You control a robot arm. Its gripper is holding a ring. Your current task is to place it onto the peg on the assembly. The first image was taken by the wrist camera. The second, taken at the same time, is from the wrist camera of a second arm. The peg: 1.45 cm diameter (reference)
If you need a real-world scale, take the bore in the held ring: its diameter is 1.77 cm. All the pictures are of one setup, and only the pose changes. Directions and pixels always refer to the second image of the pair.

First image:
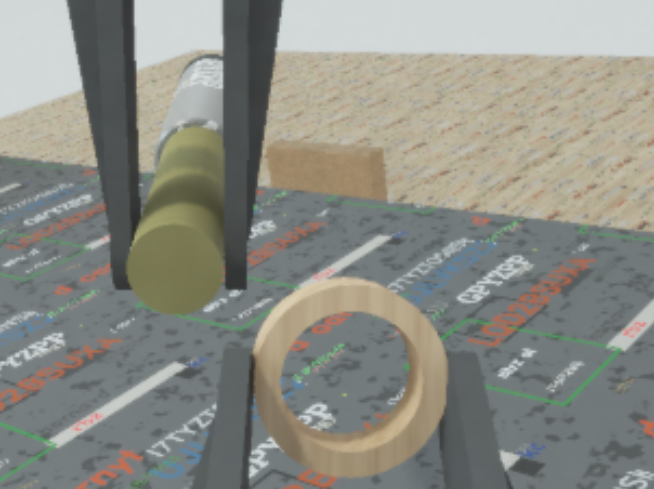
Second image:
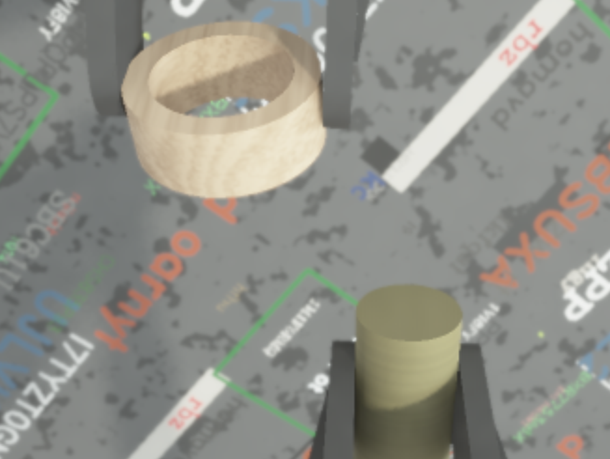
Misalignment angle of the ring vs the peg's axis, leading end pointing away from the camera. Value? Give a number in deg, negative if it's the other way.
15

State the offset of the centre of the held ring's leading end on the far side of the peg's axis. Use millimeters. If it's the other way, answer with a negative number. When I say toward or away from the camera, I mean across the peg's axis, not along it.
7

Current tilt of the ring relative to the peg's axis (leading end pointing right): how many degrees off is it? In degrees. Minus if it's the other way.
3

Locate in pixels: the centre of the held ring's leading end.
(231, 137)

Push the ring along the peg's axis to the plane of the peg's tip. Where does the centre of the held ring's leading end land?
(240, 286)

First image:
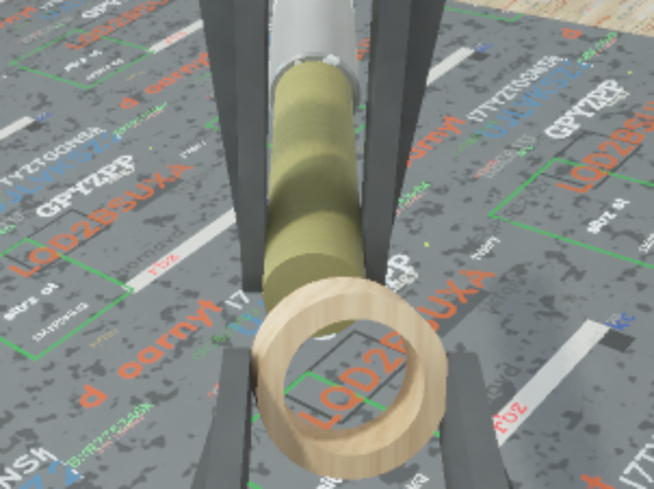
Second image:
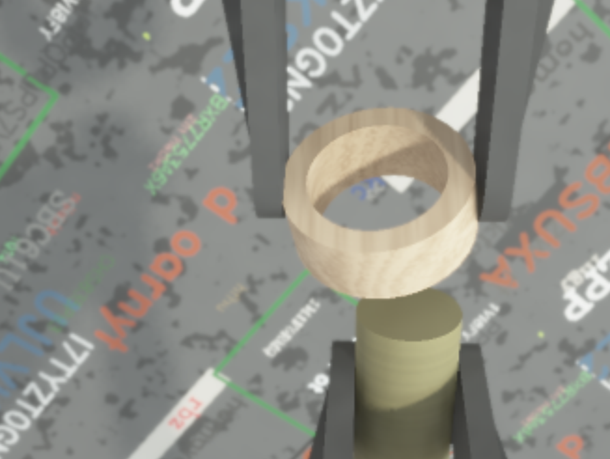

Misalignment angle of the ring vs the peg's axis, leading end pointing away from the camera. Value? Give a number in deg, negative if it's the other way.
23

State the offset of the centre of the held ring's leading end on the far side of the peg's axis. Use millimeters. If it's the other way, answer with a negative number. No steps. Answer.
3

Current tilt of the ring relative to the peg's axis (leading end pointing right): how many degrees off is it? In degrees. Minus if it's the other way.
7

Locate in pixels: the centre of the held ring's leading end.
(385, 225)

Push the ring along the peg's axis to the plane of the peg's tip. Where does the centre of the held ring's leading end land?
(382, 298)
